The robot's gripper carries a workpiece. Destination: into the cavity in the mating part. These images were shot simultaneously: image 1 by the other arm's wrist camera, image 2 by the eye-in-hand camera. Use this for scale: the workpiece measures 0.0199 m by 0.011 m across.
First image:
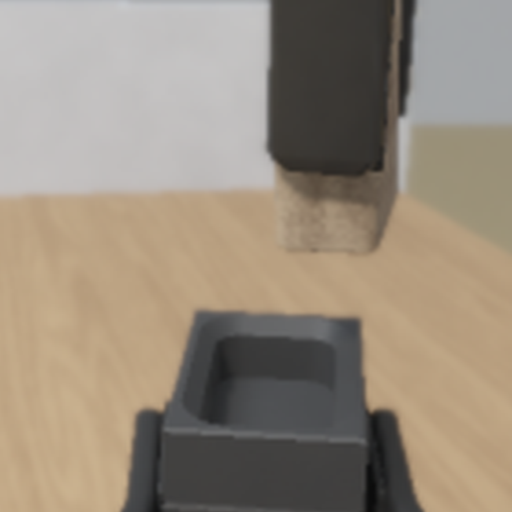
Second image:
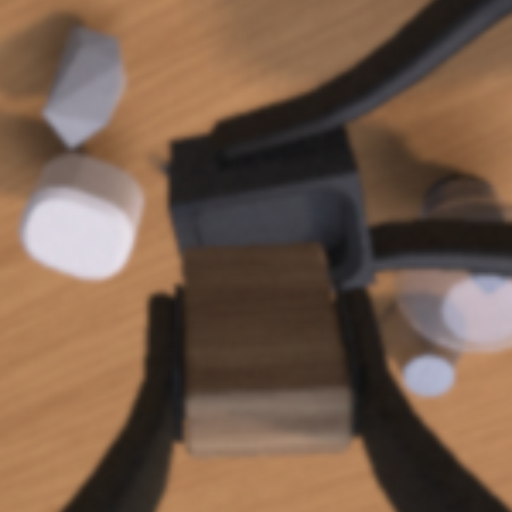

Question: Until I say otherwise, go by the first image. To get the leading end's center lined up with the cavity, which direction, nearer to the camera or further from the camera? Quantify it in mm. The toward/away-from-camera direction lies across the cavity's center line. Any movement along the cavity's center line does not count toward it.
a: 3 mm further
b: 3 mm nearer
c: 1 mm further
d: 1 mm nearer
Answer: b
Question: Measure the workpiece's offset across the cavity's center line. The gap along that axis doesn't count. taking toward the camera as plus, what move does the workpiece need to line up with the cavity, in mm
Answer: +3 mm
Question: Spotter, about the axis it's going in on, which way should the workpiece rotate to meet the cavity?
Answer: Counterclockwise
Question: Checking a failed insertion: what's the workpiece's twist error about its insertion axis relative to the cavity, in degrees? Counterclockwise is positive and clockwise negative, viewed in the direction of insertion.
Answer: -9°
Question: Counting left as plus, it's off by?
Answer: -7 mm
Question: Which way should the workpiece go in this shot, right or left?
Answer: It should go left.
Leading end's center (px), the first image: [340, 220]
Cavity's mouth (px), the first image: [271, 366]
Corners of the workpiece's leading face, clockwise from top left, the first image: [311, 191], [395, 194], [373, 254], [278, 249]
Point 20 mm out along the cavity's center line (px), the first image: [276, 205]
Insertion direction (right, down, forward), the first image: [-0.01, 0.93, 0.38]
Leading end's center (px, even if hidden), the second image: [252, 274]
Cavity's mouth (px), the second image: [273, 246]
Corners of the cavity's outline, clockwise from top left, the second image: [191, 219], [341, 193], [354, 272], [209, 297]
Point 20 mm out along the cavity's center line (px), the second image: [283, 321]
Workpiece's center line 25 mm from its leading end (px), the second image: [266, 399]
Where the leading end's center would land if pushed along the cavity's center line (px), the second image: [246, 212]
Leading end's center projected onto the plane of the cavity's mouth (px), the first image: [333, 357]
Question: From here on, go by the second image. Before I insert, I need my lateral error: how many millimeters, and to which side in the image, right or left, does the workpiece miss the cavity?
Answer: 4 mm, left
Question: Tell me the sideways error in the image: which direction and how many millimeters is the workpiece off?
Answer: Left, 4 mm
